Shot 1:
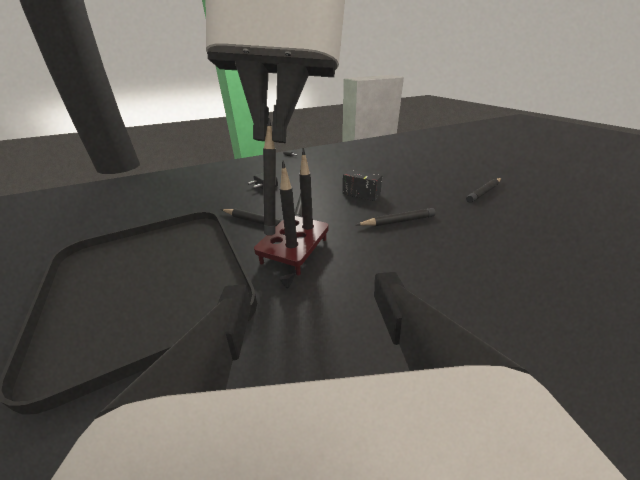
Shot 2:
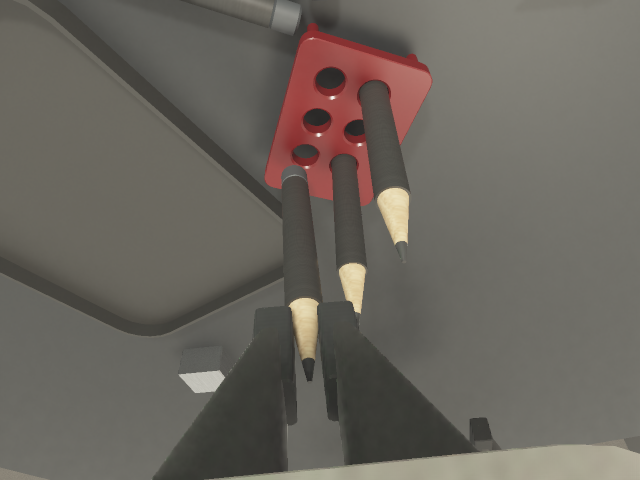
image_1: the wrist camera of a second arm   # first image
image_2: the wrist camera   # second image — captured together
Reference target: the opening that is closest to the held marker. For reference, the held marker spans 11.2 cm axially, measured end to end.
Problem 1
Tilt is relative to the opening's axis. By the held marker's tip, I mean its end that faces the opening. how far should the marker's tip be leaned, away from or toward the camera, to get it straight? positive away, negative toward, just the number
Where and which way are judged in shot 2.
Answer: -11.5°

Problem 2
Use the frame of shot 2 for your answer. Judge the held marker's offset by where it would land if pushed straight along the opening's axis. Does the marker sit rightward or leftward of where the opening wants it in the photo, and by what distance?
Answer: Leftward, 5.0 mm

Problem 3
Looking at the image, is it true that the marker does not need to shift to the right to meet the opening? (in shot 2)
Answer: No

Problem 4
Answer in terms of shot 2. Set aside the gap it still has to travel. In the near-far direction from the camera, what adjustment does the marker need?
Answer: Move it nearer the camera.

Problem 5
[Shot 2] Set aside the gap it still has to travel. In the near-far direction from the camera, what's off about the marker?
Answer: It's too far from the camera.

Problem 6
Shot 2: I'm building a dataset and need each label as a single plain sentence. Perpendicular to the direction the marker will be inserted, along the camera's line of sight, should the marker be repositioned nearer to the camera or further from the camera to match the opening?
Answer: It should be repositioned nearer to the camera.

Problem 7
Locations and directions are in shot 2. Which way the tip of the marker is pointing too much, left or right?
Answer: It points too much to the left.

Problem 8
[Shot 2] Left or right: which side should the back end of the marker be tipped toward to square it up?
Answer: Left
